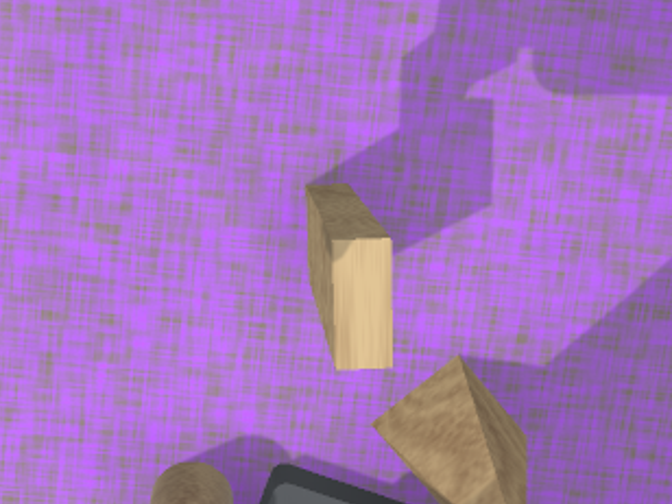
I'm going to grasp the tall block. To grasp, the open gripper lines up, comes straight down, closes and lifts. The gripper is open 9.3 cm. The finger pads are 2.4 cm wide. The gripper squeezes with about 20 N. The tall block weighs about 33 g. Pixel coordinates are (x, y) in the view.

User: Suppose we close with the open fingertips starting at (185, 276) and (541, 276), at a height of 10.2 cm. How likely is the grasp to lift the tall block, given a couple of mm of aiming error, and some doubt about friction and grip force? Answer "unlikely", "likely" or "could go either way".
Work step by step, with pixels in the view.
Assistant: Way in: clear.
Between the pads: nothing. They close 0.2 cm short of it.
Answer: unlikely
